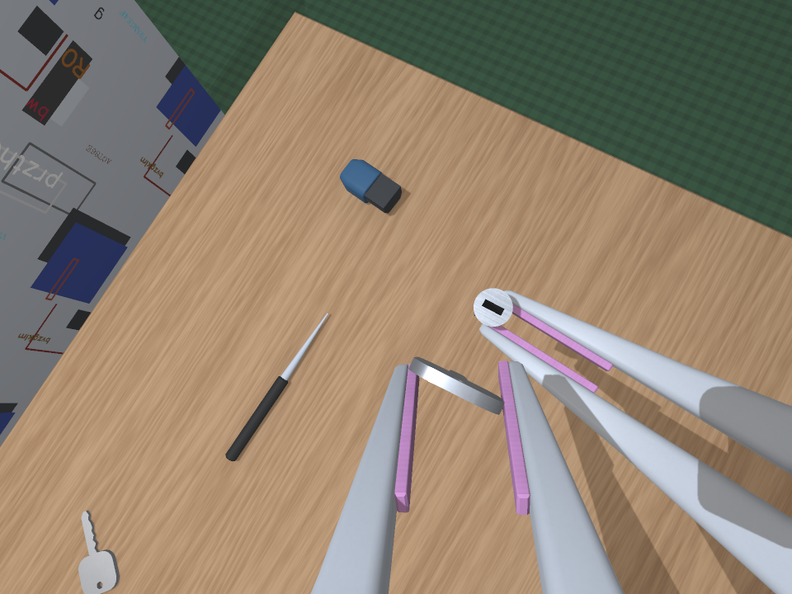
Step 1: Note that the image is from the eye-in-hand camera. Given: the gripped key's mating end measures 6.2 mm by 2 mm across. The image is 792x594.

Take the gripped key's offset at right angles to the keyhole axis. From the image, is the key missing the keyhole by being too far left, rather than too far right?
Yes
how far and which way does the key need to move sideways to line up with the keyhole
11.2 mm right
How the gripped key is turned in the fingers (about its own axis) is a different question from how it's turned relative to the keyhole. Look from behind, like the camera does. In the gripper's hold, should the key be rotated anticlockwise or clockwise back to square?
It should be rotated anticlockwise by 28 degrees.
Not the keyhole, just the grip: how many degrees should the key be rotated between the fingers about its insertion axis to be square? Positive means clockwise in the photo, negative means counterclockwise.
-28°
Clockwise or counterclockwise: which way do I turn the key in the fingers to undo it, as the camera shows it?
counterclockwise
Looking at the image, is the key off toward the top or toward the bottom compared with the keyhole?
It's off toward the bottom of the image.
